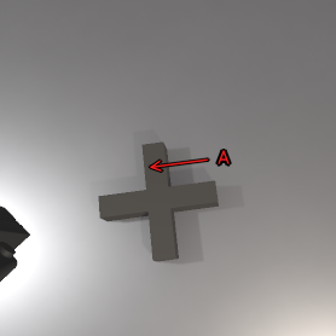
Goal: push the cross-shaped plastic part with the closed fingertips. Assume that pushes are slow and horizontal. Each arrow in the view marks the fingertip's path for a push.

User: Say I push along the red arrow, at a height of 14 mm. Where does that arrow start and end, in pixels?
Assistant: From [207, 159] to [151, 167]

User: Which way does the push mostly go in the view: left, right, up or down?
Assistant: left

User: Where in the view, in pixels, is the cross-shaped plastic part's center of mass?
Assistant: [160, 201]

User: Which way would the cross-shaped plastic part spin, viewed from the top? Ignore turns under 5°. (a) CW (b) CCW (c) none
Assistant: b
